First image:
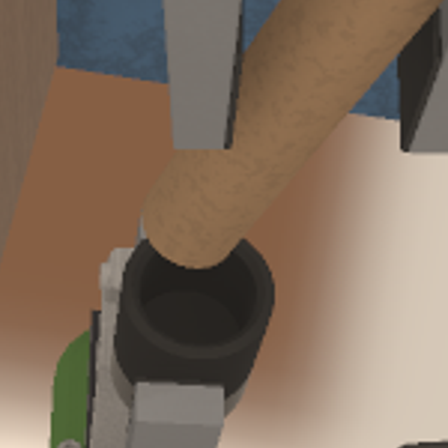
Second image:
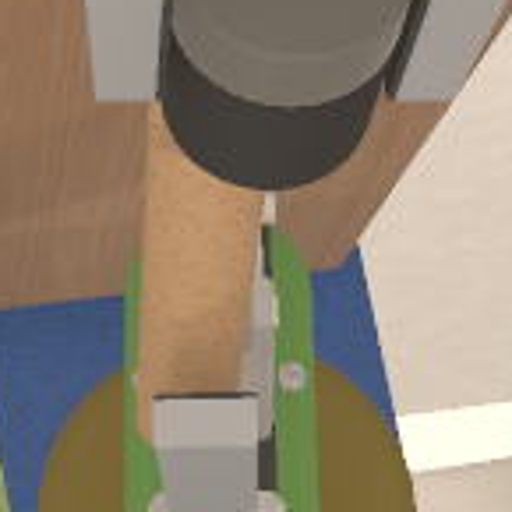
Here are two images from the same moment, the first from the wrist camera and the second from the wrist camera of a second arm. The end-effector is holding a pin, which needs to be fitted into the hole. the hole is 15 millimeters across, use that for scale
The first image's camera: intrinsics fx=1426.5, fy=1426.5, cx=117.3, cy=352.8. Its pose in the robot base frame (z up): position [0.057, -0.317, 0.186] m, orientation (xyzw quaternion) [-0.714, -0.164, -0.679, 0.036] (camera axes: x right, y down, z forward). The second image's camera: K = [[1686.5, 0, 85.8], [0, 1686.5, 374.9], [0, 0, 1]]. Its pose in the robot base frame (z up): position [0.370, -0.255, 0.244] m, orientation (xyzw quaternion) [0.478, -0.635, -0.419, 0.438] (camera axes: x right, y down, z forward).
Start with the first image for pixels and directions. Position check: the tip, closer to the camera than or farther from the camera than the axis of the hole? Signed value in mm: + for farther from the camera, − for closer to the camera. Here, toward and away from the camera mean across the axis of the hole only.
+3.8
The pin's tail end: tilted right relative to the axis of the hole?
yes
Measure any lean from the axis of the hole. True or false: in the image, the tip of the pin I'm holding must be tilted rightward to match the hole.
True
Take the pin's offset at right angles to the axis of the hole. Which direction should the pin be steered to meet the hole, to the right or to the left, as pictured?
It should be steered to the right.
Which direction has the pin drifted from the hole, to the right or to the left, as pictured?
It has drifted to the left.
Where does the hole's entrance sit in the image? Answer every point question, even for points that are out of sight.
[198, 287]
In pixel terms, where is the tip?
[188, 223]
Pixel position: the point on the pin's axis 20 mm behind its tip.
[255, 135]
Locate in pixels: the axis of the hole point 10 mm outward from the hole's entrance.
[208, 248]
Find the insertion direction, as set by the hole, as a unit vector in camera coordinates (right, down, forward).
[-0.06, 0.43, 0.90]
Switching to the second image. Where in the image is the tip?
[211, 116]
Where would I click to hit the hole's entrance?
[265, 96]
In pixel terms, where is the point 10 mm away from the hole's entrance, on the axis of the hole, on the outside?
[255, 145]
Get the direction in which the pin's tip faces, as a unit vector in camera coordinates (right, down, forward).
[0.00, -0.56, -0.83]
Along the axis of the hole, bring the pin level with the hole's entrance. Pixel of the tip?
[217, 74]
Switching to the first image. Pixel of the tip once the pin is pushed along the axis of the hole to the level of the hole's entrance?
[181, 256]
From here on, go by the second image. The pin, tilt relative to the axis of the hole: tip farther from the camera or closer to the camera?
farther
